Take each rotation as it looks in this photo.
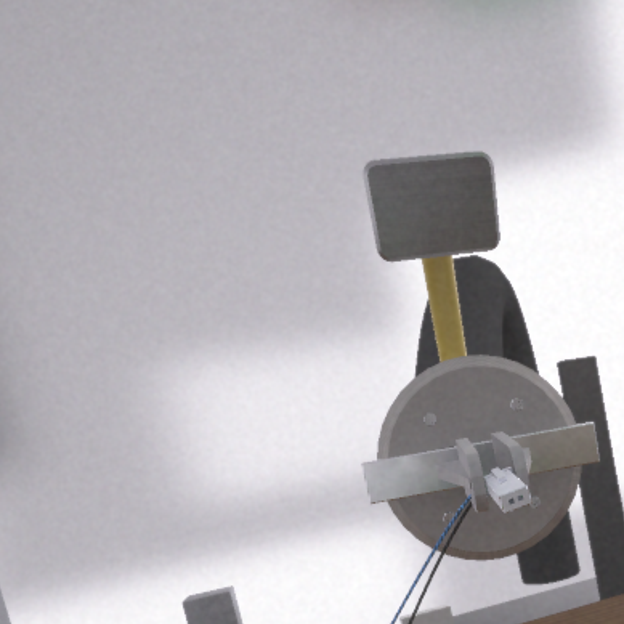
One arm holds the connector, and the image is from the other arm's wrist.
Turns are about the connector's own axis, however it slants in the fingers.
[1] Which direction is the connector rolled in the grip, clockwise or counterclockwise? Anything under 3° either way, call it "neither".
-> counterclockwise
